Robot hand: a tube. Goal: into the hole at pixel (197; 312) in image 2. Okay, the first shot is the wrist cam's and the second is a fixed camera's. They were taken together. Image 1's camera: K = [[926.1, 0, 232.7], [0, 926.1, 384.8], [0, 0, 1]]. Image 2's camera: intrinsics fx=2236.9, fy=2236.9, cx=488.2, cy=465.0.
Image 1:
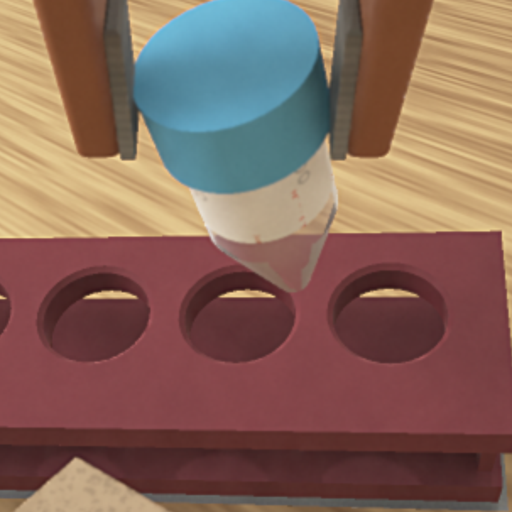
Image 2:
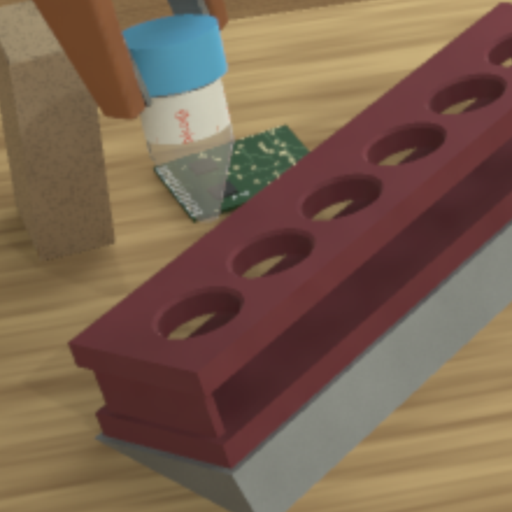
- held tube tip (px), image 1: (294, 280)
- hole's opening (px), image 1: (390, 312)
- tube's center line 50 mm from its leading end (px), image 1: (226, 72)
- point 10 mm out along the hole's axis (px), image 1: (391, 282)
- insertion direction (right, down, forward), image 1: [0.12, 0.51, 0.85]
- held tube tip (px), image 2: (208, 218)
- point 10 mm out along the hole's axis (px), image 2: (186, 280)
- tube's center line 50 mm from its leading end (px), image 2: (167, 40)
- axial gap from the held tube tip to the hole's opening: 1.78 cm
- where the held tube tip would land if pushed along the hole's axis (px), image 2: (227, 274)
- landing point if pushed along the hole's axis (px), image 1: (300, 333)

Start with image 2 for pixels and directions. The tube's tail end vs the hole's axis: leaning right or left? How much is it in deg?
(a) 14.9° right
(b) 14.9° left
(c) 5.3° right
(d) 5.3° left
c

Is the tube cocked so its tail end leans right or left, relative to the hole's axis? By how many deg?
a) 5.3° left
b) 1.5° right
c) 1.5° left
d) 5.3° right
d

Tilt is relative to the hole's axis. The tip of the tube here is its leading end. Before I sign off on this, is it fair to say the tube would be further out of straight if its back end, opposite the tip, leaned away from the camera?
Yes

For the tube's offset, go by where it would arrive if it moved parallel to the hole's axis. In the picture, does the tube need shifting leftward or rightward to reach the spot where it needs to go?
It needs shifting leftward.

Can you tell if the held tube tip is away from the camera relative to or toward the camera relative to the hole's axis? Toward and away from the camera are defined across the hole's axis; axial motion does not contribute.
away

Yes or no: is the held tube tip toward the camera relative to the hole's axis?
no

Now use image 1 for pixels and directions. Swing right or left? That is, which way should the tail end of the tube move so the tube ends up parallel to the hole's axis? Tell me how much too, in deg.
right, 7.6°

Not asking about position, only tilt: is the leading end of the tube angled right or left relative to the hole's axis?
right
